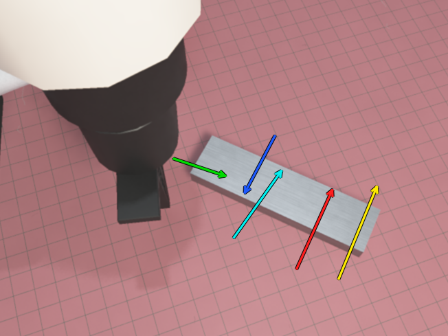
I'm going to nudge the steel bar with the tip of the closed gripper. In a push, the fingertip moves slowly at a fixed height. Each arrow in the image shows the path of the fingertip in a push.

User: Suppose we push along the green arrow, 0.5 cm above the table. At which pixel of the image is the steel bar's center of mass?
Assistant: (283, 194)

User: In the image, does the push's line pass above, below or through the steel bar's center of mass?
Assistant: Through it

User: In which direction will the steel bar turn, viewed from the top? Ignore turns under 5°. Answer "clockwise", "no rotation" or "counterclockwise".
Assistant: no rotation
